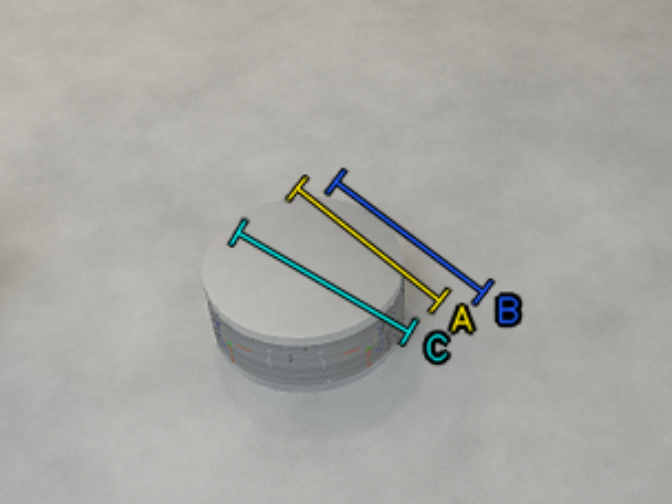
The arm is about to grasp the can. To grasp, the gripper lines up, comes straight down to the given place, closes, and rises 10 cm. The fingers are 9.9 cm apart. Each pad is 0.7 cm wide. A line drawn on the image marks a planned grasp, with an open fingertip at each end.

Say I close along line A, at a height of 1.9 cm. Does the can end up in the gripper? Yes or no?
No
